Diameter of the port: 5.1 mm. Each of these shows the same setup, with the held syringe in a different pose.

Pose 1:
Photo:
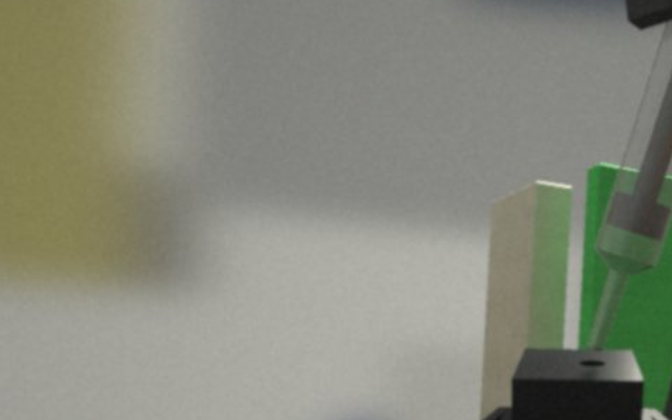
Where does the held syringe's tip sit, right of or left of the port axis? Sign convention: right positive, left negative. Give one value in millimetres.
+0.5
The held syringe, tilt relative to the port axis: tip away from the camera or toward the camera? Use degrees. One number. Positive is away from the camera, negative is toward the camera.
-1
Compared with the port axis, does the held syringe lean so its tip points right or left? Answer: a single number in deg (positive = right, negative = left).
-17
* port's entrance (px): (592, 363)

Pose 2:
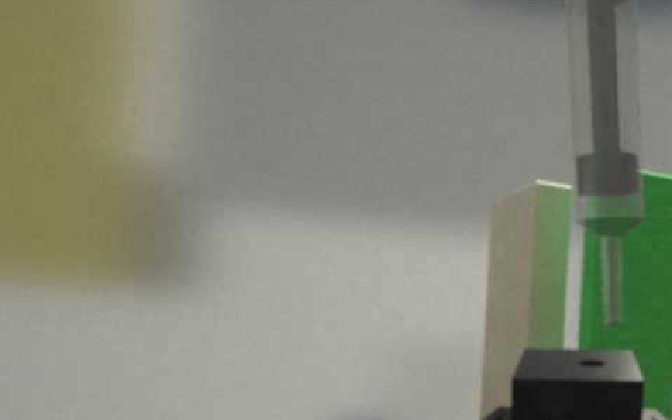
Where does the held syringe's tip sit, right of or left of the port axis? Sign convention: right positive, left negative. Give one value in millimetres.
+3.7
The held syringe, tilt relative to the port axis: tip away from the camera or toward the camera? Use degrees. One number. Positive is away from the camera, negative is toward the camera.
-4
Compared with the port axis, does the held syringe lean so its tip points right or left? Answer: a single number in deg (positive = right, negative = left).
+4
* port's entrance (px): (592, 363)

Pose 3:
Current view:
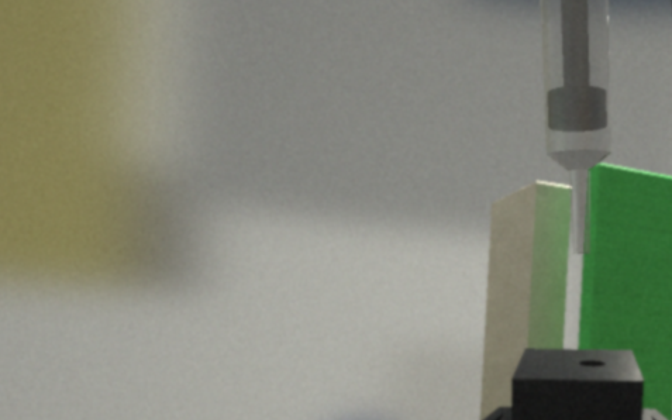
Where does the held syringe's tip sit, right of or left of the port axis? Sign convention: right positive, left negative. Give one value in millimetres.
-2.5
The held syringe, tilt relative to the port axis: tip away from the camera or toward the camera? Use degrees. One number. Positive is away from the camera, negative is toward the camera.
0
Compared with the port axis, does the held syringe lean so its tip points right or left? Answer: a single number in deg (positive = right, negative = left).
+3
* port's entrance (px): (592, 363)

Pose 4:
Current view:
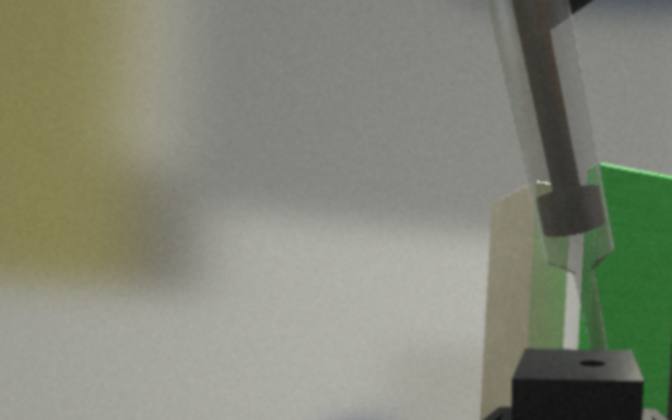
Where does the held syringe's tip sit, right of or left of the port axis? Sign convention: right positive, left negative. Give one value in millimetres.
+1.2
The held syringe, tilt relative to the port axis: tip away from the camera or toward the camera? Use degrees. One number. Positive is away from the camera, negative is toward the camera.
+13
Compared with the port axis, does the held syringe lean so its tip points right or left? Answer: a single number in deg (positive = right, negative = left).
+12
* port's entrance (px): (592, 363)

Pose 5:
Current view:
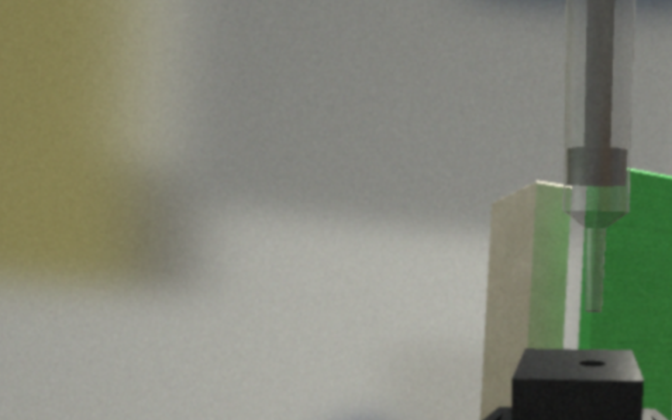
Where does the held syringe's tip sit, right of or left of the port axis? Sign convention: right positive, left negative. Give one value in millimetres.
0.0
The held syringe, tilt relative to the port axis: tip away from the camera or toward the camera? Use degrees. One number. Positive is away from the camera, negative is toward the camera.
0
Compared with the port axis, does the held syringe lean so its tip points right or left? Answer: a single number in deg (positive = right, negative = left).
0
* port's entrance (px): (592, 363)
